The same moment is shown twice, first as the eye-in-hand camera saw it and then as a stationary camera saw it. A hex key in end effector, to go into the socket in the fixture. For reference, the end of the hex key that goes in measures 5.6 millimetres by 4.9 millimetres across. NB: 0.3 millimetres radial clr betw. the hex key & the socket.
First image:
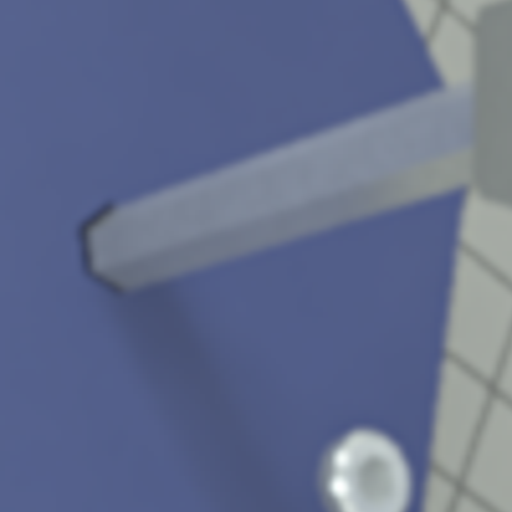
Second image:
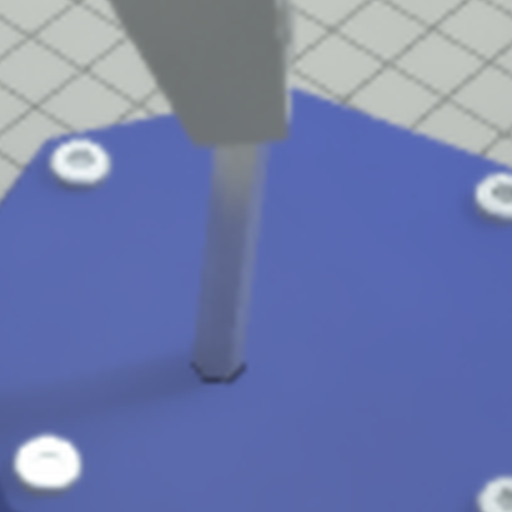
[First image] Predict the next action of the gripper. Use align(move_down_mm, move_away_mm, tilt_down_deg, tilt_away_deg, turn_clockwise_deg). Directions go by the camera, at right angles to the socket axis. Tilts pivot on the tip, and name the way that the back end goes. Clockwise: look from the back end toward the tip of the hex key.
align(-0.2, 0.0, 0, 0, 0)
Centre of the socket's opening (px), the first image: [115, 247]
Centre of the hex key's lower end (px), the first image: [118, 250]
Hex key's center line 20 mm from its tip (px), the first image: [301, 188]
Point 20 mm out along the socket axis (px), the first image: [298, 185]
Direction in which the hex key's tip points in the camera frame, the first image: [-0.64, 0.24, 0.73]
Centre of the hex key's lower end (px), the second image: [216, 364]
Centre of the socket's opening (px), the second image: [218, 365]
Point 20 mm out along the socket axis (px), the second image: [232, 246]
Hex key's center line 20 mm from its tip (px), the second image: [230, 245]
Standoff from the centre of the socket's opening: 0.2 mm
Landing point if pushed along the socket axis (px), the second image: [216, 365]
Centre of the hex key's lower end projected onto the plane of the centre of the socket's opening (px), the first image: [116, 251]
